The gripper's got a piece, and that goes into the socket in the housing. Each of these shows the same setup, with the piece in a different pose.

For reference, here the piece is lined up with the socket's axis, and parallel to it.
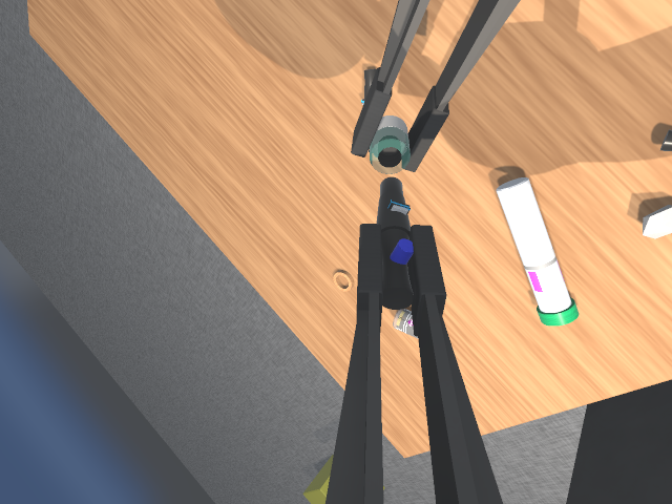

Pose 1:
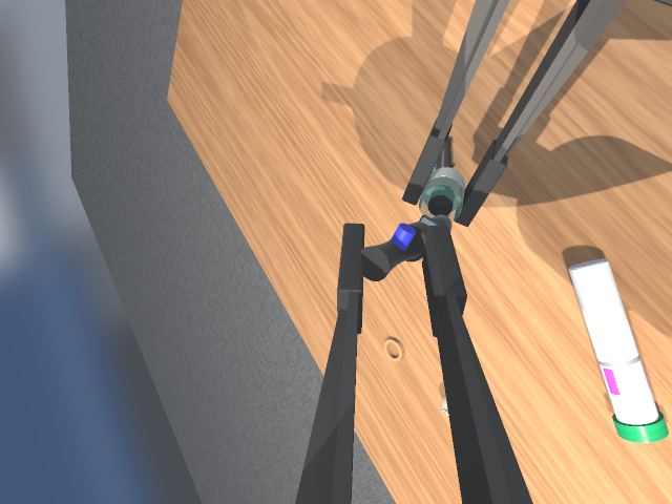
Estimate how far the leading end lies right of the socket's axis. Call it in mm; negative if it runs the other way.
2.5

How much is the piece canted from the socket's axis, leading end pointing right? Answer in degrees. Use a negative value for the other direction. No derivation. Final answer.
18

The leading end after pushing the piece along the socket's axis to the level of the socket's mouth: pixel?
[443, 216]

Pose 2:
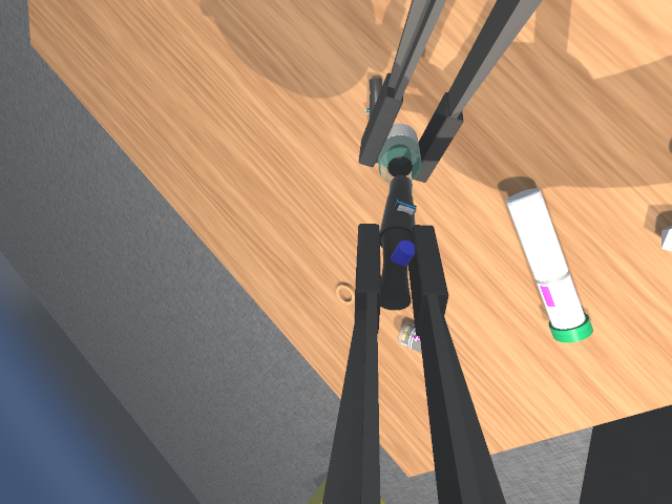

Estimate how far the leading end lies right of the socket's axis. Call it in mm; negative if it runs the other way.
-0.1

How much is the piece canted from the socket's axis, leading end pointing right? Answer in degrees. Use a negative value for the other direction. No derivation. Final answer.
5

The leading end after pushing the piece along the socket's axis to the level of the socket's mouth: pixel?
[399, 170]

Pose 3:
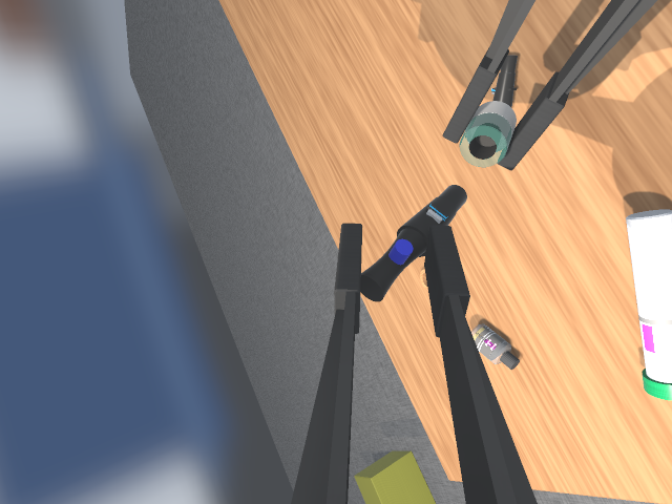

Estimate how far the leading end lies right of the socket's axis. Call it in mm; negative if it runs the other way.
-2.2

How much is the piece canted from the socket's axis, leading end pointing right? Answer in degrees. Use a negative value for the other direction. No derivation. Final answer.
13

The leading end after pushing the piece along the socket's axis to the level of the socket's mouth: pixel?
[466, 171]

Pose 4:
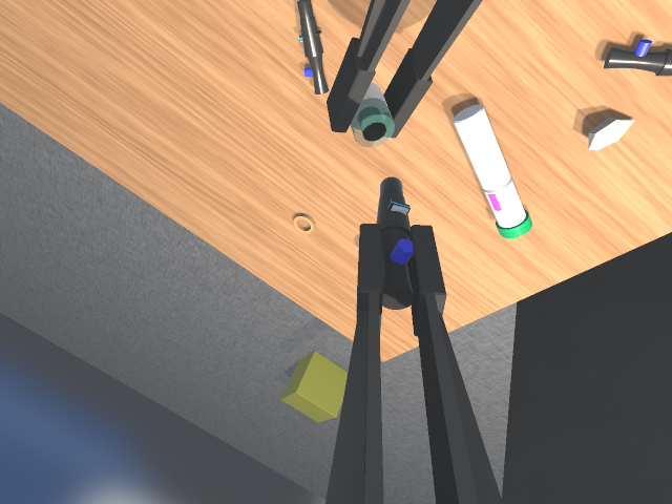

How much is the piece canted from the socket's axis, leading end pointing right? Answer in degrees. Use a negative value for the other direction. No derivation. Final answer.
10

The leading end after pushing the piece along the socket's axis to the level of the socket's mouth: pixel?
[374, 139]

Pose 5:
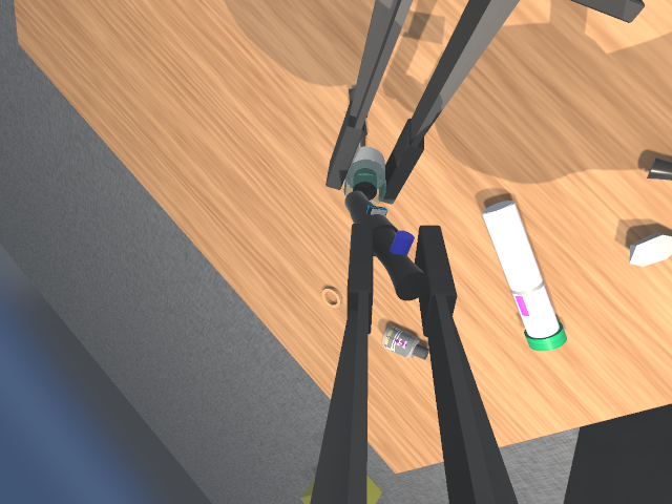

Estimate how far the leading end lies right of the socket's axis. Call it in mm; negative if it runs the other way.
-4.5

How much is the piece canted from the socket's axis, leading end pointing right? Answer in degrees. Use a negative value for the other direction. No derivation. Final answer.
-19

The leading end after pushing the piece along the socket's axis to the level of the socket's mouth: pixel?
[355, 189]

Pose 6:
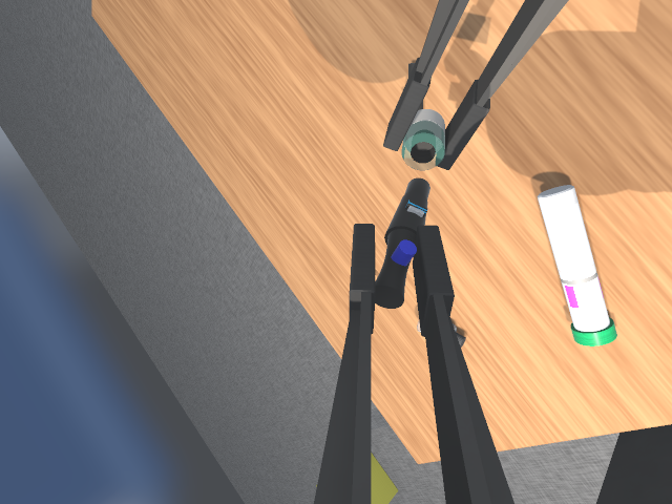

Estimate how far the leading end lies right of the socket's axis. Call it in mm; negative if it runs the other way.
-0.5

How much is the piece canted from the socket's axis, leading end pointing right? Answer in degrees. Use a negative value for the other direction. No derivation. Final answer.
7

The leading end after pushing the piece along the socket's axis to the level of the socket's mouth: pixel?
[421, 162]

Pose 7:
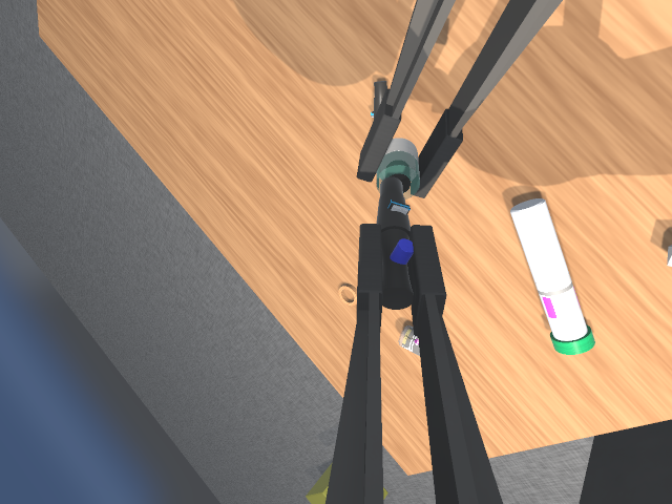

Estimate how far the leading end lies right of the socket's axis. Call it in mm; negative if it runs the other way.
-3.0

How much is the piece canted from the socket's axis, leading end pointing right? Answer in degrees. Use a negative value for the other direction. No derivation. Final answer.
-2

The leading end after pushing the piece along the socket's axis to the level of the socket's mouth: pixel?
[391, 181]
